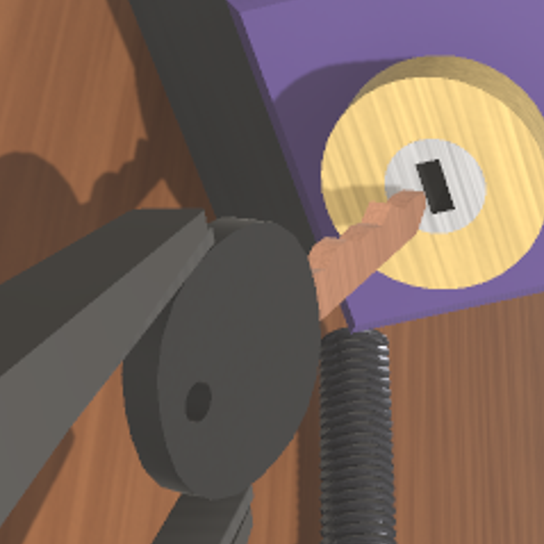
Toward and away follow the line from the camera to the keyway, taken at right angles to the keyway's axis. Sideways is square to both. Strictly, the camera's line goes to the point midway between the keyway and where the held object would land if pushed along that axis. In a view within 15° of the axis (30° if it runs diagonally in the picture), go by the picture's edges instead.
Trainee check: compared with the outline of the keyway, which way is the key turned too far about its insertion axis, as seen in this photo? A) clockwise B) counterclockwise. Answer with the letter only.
A

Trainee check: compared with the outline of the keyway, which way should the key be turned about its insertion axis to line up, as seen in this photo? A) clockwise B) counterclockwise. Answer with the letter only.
B

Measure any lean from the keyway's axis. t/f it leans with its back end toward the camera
false

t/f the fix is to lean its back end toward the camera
true

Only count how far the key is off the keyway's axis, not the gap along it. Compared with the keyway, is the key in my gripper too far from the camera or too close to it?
It's too far from the camera.

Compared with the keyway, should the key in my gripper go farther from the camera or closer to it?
It should go closer to the camera.

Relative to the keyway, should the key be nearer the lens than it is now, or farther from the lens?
Nearer

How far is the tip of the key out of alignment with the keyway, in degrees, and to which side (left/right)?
14.4 degrees, right

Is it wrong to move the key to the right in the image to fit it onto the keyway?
No

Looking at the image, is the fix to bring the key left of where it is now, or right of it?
The fix is to bring it right.
